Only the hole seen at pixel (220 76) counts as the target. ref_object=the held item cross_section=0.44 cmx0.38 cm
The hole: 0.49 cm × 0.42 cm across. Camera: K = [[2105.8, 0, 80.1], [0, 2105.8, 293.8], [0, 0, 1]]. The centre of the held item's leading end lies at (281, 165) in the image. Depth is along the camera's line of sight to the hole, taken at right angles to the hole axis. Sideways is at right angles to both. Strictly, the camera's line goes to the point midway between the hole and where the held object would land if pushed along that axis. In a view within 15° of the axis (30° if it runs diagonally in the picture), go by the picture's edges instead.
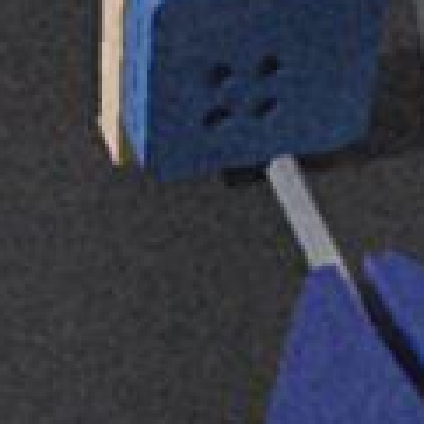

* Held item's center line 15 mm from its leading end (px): (319, 243)
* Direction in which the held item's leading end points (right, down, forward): [-0.27, -0.72, 0.64]
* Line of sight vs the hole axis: 46.4°
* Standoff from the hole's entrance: 15.2 mm
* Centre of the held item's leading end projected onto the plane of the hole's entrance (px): (245, 91)

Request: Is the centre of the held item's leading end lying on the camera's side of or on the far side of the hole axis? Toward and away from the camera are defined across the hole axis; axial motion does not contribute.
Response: Far side

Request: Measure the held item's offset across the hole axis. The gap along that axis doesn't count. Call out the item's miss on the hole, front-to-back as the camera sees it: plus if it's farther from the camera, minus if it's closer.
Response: +5.0 mm

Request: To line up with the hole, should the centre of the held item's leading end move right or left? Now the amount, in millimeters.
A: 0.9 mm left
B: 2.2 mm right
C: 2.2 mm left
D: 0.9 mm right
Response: C

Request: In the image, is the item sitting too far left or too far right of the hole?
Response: Right

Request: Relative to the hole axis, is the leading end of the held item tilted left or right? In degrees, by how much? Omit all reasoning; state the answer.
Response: 0.0°

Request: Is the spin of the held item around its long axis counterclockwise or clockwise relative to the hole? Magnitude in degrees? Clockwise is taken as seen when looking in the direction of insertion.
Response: Can't tell exactly from this view: probably between 31.0° clockwise and 6.0° counterclockwise. A closer look or another angle would help.
